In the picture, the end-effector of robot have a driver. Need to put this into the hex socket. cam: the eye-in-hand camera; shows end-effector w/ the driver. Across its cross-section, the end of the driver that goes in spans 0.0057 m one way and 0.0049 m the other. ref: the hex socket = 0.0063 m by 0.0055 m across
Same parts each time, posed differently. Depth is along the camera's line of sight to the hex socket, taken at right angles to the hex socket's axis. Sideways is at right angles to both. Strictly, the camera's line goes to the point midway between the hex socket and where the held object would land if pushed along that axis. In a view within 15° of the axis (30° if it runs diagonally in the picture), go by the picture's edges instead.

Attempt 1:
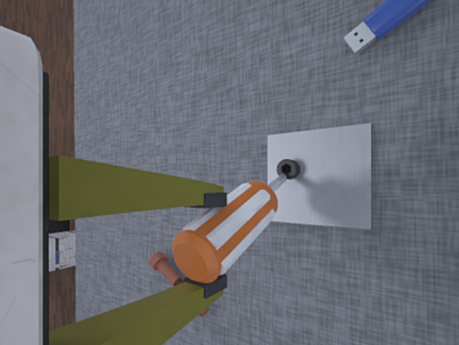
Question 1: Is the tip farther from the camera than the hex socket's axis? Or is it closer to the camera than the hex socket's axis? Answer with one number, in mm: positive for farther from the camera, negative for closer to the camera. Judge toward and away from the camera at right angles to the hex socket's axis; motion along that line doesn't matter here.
0

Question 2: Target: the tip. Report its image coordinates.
(282, 178)

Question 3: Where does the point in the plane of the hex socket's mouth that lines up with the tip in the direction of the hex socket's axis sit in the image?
(284, 178)

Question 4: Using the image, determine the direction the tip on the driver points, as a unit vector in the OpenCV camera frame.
[0.58, -0.36, 0.73]

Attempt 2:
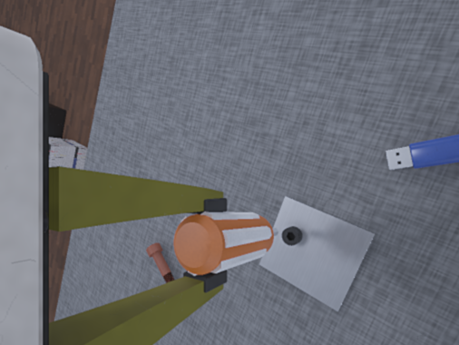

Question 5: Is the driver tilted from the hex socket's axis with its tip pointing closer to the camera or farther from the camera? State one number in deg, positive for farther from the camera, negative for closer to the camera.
5

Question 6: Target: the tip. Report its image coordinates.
(274, 231)

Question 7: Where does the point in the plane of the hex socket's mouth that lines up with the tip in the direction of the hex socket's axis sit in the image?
(286, 227)

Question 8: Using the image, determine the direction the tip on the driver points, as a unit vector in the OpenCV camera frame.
[0.54, 0.09, 0.84]

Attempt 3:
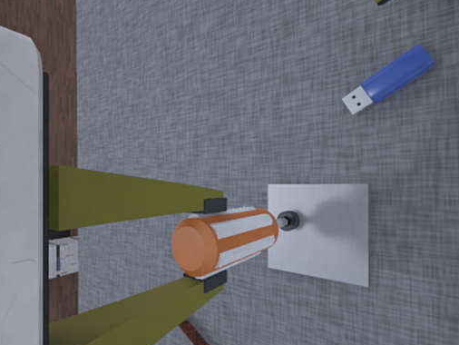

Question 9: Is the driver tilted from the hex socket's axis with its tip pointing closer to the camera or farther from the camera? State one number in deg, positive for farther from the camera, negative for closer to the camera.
0

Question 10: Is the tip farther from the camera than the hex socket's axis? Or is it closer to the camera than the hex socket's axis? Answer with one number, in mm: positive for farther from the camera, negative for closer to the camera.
0

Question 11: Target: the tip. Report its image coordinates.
(283, 221)

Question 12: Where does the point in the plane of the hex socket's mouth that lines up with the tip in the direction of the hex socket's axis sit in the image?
(285, 221)

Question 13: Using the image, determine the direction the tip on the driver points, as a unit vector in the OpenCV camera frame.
[0.61, 0.00, 0.79]

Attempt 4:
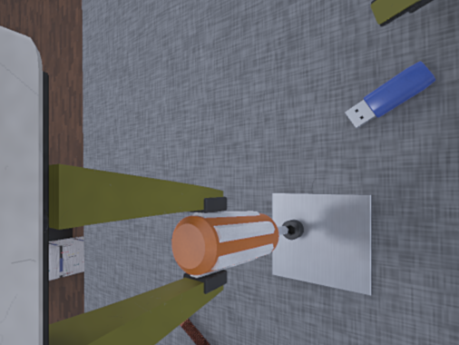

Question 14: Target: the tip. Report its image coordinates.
(284, 230)

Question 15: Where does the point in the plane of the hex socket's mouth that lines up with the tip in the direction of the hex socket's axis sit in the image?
(290, 228)

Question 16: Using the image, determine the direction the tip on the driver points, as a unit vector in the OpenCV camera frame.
[0.61, 0.07, 0.79]

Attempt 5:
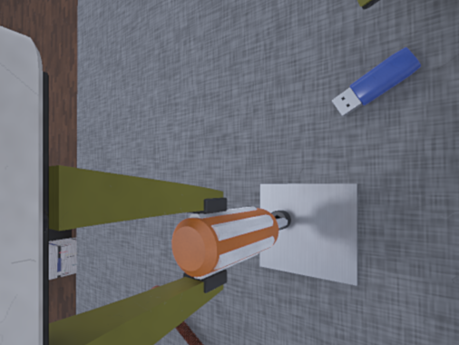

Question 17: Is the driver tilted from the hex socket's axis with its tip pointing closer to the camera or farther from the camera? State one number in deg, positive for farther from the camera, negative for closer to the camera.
0

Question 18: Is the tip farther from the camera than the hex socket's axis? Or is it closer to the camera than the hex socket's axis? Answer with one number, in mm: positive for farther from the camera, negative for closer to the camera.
-5

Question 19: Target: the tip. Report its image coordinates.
(283, 221)

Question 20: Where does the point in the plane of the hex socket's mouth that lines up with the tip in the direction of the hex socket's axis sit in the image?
(285, 221)

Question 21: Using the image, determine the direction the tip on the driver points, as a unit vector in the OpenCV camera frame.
[0.61, 0.00, 0.79]

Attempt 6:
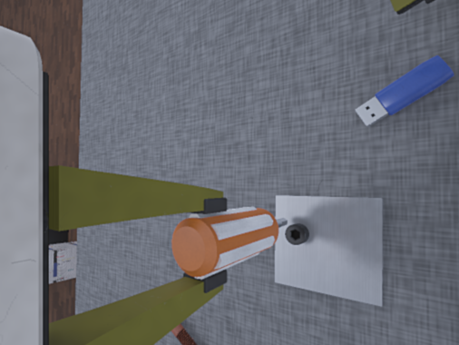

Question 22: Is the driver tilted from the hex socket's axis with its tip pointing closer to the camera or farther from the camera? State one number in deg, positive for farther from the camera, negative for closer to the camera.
-1

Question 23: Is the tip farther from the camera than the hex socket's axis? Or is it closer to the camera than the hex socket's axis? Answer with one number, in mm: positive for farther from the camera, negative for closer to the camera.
4

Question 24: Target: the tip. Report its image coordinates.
(283, 221)

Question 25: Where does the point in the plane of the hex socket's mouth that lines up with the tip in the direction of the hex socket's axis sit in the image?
(284, 221)

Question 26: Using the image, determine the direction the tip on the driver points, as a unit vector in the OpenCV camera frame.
[0.61, 0.00, 0.79]

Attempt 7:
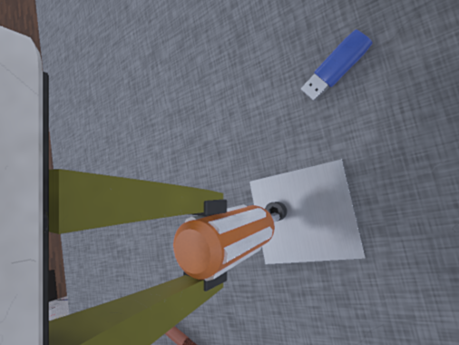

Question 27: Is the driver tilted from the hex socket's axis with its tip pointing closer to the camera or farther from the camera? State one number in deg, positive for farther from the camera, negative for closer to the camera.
0

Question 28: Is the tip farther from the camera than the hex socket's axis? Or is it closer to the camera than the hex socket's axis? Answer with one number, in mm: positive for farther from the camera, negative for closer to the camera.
-1

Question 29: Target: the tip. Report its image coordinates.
(276, 216)

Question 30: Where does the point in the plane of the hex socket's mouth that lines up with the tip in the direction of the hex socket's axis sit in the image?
(276, 216)

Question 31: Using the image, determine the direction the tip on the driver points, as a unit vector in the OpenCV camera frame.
[0.55, -0.04, 0.84]

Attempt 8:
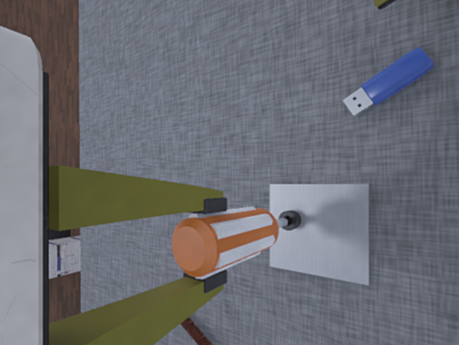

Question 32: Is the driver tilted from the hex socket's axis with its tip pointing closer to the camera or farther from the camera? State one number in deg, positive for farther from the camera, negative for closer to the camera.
0

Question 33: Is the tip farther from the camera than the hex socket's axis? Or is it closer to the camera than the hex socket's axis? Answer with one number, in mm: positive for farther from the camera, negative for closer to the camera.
0

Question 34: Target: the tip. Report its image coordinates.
(283, 221)

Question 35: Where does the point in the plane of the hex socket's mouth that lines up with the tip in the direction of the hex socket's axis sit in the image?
(287, 220)

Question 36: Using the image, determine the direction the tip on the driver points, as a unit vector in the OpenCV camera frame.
[0.61, 0.00, 0.79]
